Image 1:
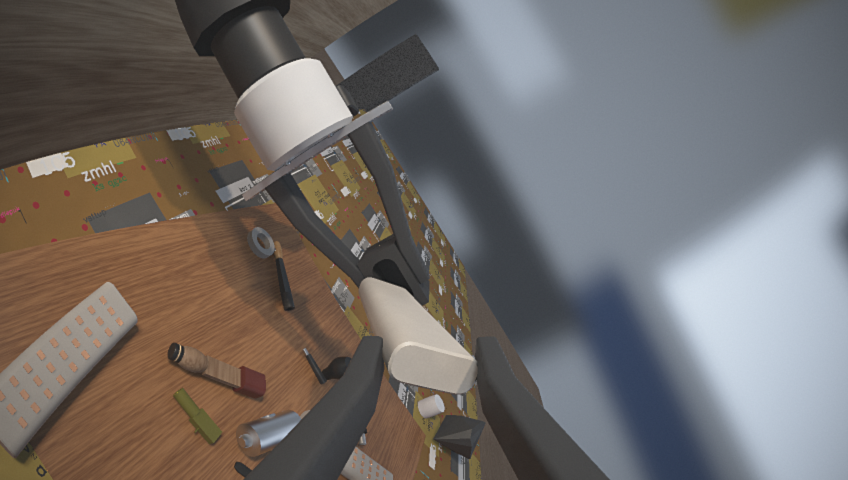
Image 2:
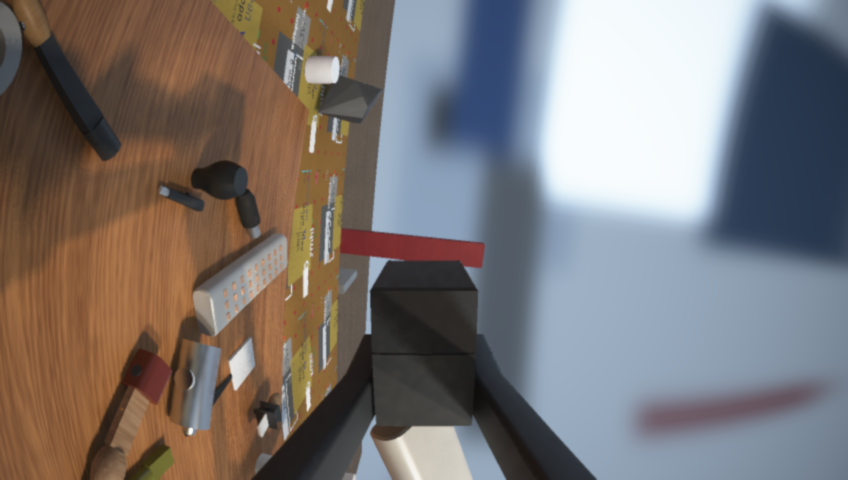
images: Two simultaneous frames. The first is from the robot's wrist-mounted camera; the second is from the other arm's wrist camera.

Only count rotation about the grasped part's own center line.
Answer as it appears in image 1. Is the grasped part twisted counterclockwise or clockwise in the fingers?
clockwise
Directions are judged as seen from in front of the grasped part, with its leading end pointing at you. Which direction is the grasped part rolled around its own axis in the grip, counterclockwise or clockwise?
counterclockwise
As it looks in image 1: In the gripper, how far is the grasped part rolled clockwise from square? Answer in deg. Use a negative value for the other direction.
20
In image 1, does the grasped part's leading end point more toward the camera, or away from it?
away
